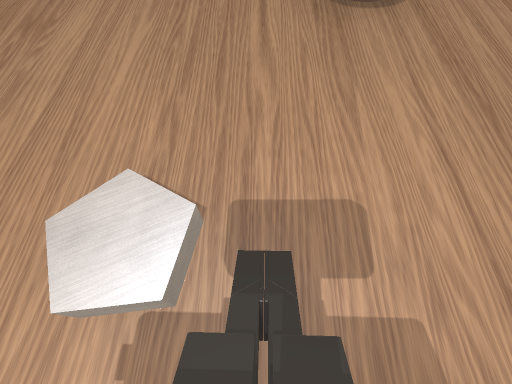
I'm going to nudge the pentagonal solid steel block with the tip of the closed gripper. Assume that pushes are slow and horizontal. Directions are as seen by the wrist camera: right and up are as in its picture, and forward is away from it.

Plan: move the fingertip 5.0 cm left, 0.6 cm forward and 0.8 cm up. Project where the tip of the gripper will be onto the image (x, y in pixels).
[163, 249]

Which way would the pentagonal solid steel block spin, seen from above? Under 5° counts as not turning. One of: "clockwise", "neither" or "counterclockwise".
neither
